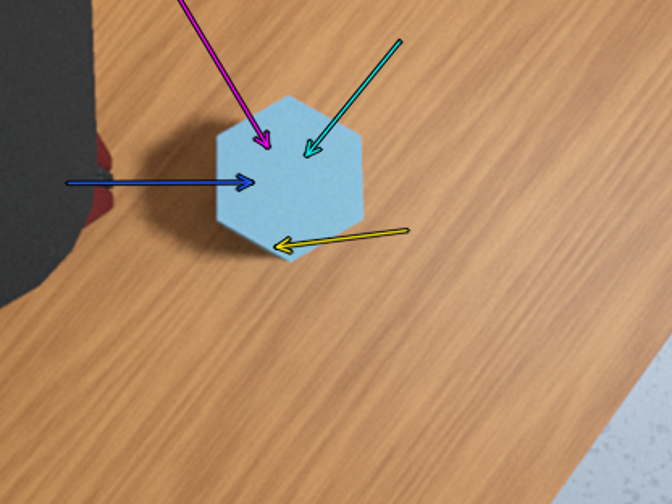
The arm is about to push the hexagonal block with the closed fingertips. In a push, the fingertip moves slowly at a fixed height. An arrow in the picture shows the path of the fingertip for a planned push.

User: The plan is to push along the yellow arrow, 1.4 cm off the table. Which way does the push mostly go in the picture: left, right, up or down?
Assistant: left

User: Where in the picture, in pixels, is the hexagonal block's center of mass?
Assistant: (283, 184)

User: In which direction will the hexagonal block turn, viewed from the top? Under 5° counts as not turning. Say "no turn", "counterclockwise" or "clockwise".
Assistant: clockwise
